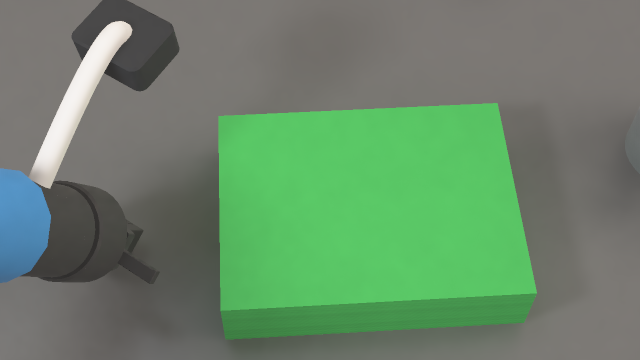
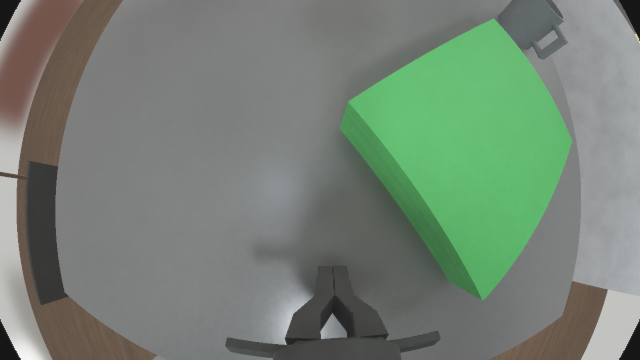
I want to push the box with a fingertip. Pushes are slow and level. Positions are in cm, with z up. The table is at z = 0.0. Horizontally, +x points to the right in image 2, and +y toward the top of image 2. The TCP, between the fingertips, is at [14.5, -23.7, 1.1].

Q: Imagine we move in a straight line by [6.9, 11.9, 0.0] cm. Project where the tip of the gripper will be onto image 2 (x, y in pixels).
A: [421, 108]

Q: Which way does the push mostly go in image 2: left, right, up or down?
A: up

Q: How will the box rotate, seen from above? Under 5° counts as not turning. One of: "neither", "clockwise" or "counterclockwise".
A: clockwise
